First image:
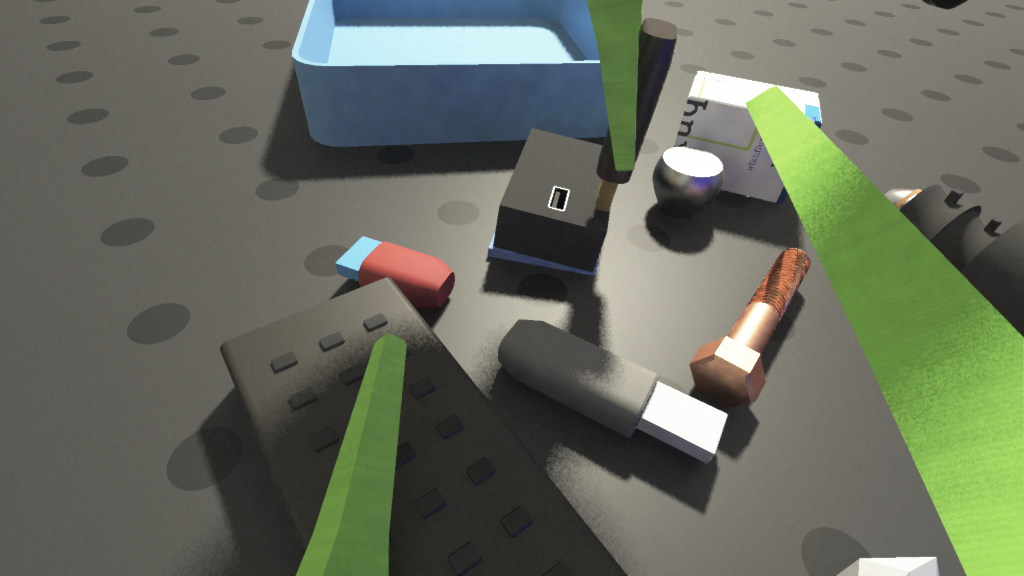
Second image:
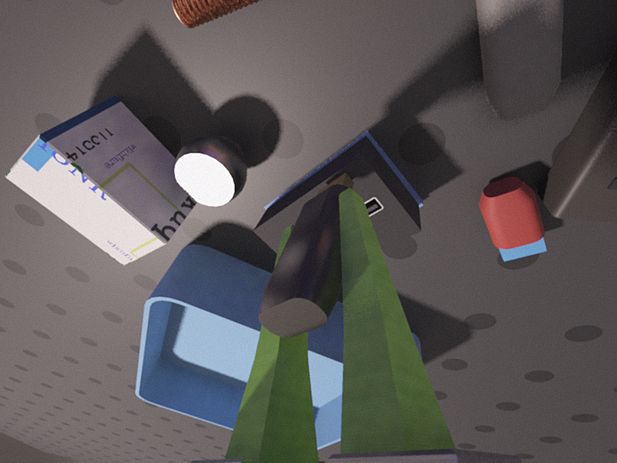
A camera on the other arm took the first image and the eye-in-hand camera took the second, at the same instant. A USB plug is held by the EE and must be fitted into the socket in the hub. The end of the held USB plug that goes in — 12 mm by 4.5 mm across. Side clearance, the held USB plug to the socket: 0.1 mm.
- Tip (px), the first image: (603, 200)
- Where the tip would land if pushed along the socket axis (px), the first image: (601, 207)
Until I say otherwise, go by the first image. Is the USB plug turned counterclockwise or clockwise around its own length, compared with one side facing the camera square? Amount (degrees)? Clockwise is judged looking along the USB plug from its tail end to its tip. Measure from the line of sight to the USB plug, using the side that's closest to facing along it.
Counterclockwise, 5 deg
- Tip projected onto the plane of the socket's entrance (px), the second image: (337, 182)
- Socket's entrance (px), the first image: (559, 198)
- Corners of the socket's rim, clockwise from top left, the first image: (555, 186), (568, 190), (563, 210), (549, 206)
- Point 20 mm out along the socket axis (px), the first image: (572, 144)
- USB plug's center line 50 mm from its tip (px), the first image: (655, 42)
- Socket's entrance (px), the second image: (364, 211)
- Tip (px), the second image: (335, 187)
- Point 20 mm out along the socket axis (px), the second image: (358, 247)
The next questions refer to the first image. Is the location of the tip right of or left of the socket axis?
Right
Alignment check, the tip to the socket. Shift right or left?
Left
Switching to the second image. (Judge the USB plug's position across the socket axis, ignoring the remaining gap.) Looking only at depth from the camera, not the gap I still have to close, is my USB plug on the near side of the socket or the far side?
It's on the near side.
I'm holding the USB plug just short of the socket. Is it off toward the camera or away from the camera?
It's off toward the camera.
